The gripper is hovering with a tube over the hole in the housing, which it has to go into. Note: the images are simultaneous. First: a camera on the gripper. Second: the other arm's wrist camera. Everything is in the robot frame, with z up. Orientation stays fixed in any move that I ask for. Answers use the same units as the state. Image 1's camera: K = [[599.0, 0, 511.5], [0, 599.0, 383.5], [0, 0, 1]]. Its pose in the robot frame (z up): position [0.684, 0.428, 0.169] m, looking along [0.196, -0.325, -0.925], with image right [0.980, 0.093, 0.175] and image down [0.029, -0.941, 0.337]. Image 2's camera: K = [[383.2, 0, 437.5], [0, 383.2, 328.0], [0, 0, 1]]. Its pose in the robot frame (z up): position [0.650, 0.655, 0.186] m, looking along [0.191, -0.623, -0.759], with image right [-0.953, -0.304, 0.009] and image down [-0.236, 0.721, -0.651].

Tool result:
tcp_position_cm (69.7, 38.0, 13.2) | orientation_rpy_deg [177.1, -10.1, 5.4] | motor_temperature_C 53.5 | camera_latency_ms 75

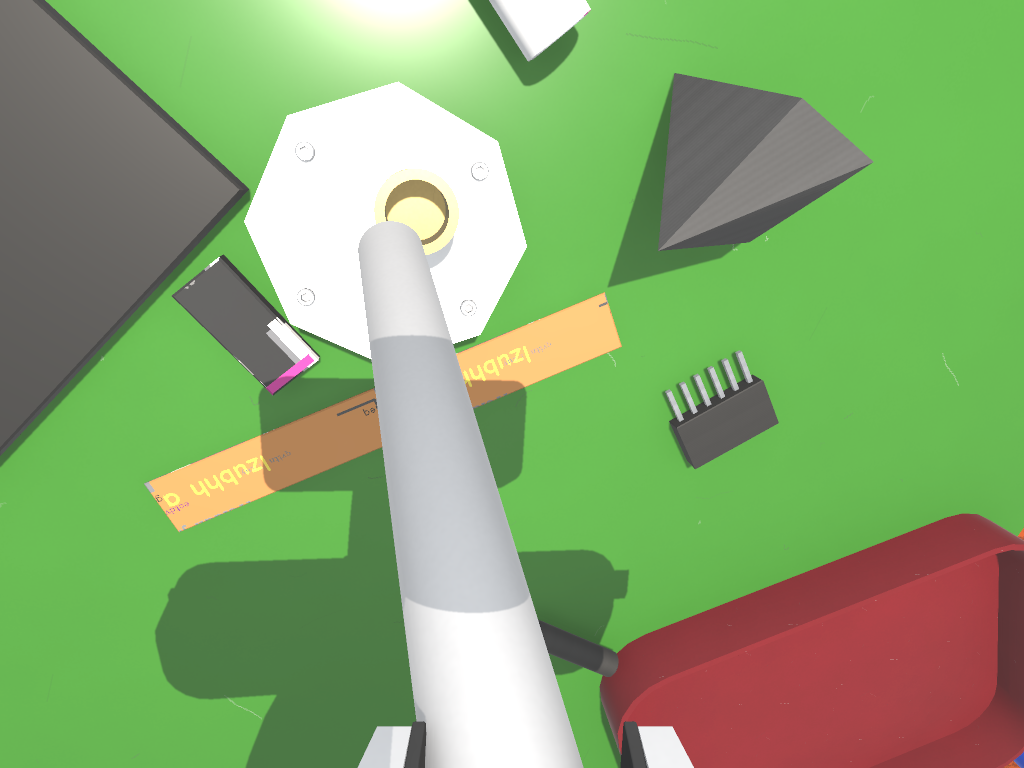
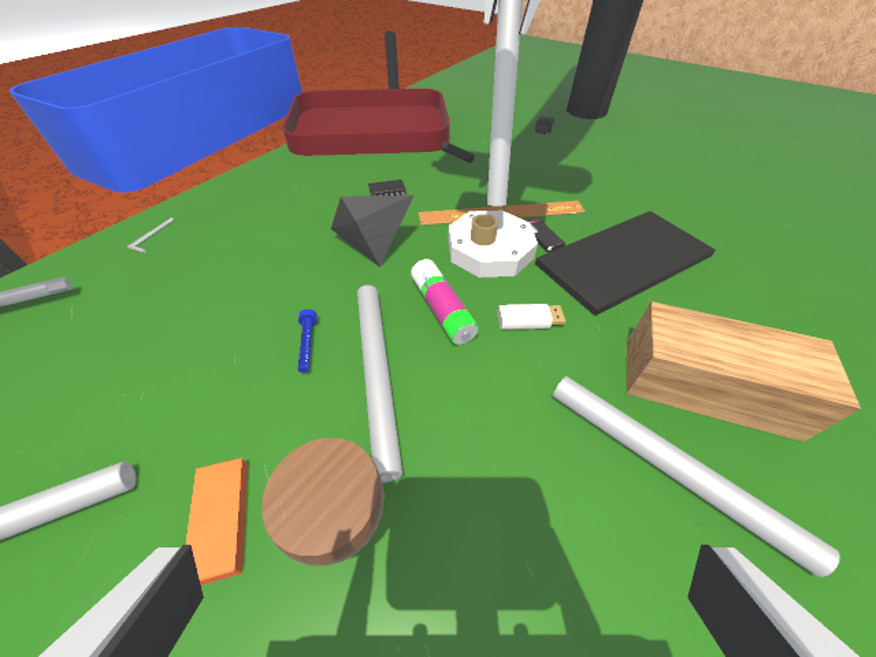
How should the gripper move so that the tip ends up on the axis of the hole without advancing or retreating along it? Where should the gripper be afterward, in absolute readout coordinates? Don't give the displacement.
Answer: (70.2, 38.7, 13.2)
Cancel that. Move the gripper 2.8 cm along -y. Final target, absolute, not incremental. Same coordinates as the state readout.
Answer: (69.7, 35.2, 13.2)
